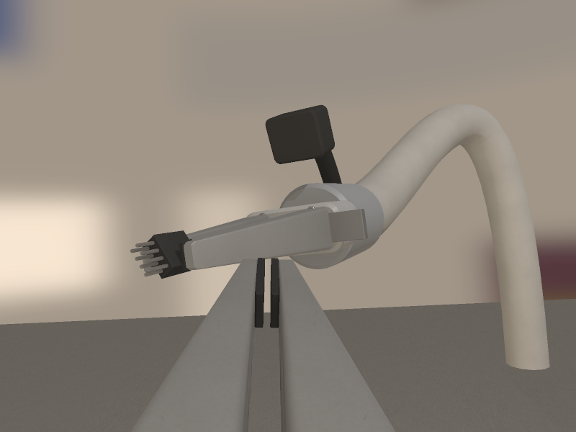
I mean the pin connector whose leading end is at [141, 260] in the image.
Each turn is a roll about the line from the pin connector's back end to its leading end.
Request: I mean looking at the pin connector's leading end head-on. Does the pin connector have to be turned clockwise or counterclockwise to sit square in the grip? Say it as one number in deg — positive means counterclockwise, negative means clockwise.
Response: -30.8

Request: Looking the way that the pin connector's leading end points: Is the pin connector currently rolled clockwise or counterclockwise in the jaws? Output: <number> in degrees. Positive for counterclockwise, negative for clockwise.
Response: -30.8

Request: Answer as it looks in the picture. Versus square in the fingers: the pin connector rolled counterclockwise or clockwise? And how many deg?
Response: Counterclockwise, 30.8°
